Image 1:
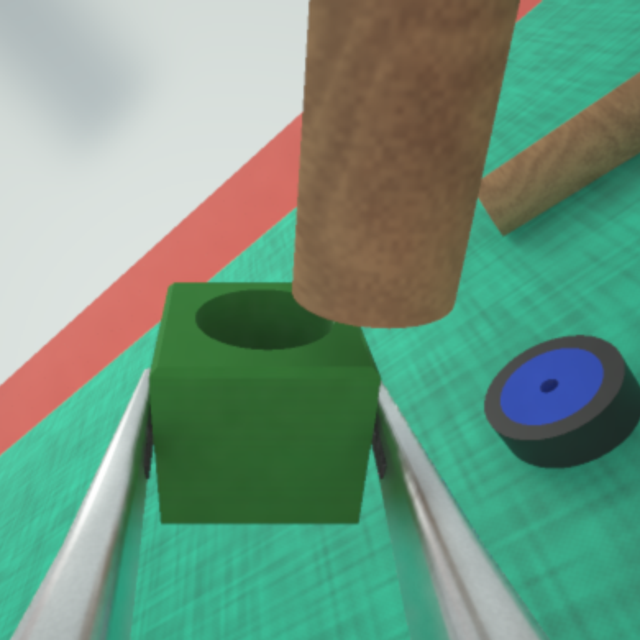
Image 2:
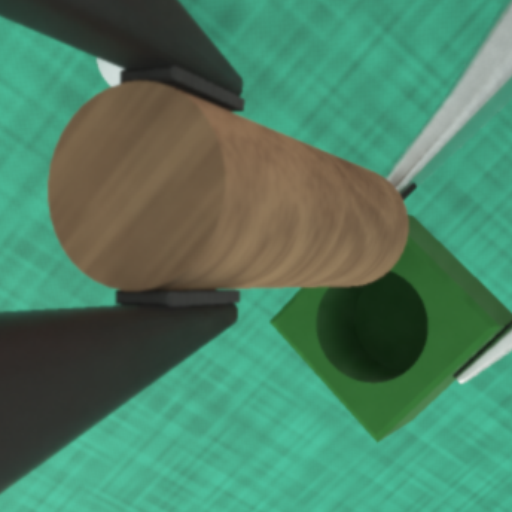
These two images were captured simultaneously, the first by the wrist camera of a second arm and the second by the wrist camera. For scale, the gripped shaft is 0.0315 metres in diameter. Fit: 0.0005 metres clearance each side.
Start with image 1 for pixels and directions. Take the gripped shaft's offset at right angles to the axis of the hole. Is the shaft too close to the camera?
Yes.
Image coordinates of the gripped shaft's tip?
(371, 292)
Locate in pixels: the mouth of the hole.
(264, 316)
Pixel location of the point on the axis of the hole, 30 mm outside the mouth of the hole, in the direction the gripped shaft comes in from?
(268, 185)
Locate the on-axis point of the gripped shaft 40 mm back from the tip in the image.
(402, 63)
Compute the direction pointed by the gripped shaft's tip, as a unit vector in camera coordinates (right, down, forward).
[0.00, 0.84, 0.54]
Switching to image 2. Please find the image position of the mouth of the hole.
(370, 325)
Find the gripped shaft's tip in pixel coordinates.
(350, 227)
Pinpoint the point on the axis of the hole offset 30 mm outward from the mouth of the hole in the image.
(335, 331)
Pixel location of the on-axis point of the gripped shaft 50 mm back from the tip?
(276, 213)
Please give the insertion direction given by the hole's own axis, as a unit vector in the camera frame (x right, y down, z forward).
[0.42, 0.00, 0.91]
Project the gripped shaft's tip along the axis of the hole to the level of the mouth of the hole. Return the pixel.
(365, 229)
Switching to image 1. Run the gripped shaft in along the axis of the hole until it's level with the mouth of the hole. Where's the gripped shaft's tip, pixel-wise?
(363, 353)
